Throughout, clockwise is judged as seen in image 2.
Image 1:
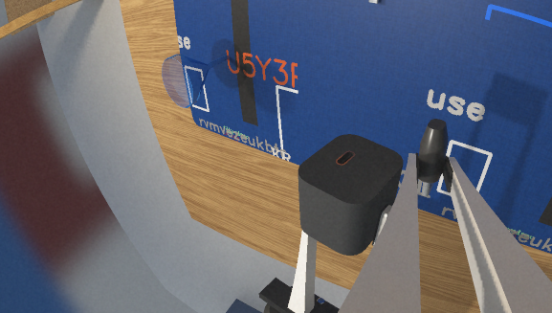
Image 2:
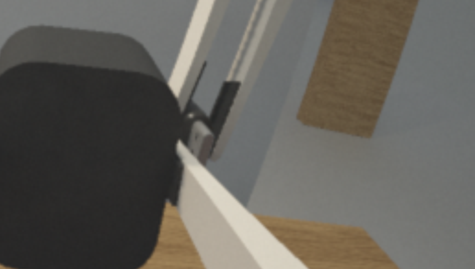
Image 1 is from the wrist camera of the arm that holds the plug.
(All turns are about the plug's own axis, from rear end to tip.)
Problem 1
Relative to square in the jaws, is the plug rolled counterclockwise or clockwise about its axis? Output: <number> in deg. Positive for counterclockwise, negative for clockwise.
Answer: 18.0

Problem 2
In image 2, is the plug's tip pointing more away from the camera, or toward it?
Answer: toward

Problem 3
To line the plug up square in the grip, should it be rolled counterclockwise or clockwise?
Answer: clockwise
